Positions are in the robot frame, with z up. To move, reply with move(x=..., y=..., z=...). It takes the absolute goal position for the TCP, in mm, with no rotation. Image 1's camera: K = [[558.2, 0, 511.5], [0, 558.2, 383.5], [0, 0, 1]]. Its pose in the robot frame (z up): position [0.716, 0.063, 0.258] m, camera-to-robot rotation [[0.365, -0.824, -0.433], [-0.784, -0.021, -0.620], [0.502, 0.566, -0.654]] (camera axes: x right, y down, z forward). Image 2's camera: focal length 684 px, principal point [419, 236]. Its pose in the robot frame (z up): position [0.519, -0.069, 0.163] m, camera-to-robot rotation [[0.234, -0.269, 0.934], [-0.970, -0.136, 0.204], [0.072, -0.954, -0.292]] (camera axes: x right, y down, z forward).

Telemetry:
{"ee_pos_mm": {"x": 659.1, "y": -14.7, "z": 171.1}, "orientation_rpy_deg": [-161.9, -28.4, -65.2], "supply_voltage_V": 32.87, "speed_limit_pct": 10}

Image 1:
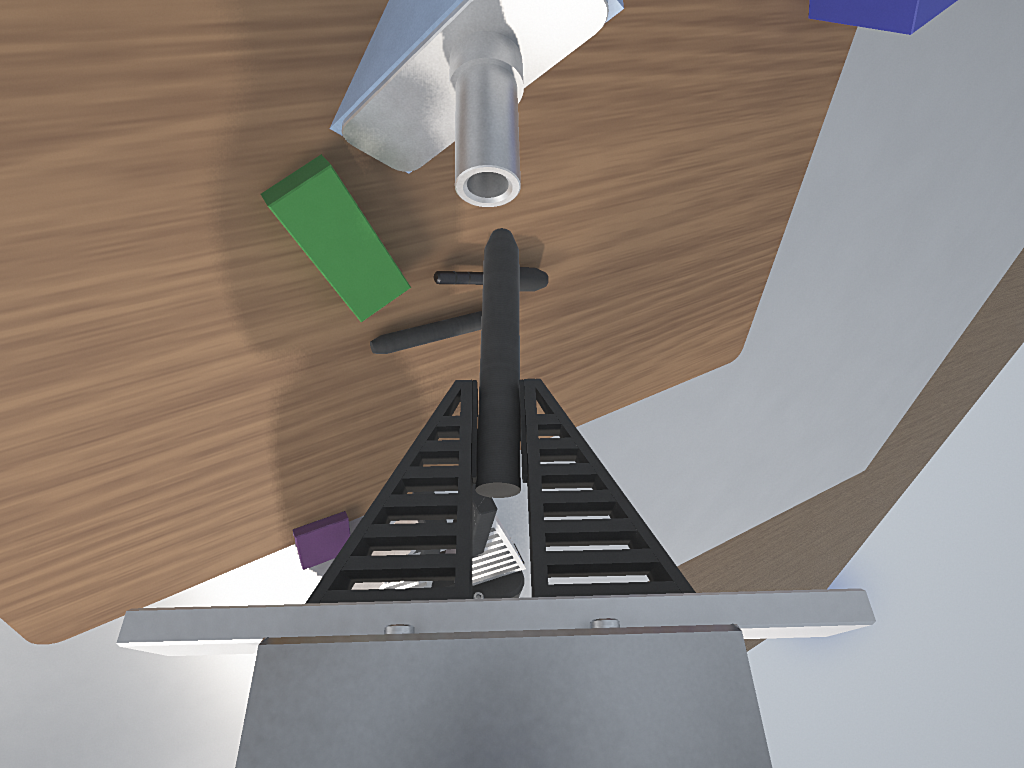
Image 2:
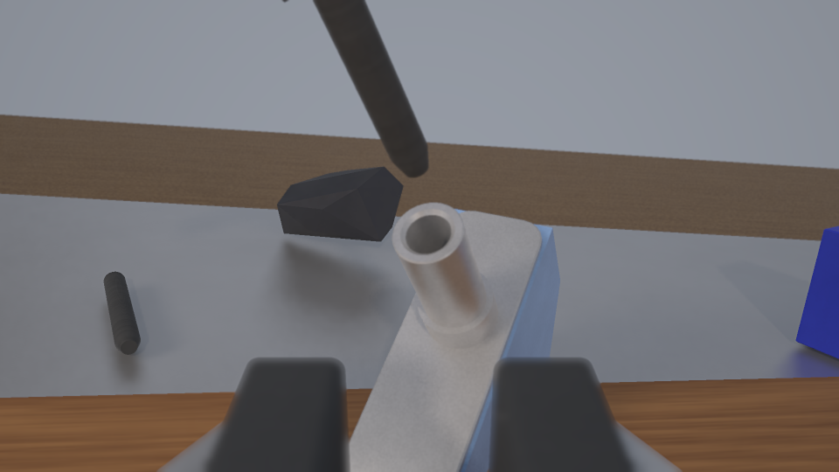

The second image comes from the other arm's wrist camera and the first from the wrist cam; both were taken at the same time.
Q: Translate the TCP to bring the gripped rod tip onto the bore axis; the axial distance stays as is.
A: move(x=654.9, y=-14.1, z=167.3)

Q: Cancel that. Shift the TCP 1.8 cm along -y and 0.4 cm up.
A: move(x=659.1, y=-32.7, z=175.1)
